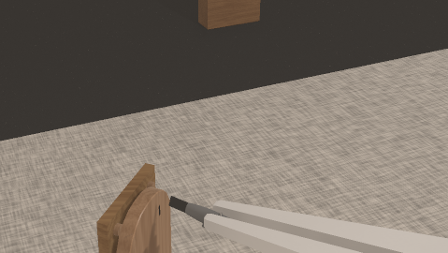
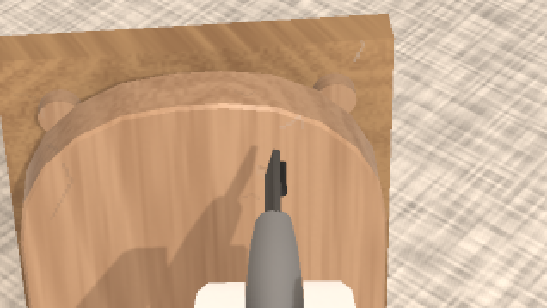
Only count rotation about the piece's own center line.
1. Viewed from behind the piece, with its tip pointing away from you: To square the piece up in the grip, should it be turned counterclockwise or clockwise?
Counterclockwise
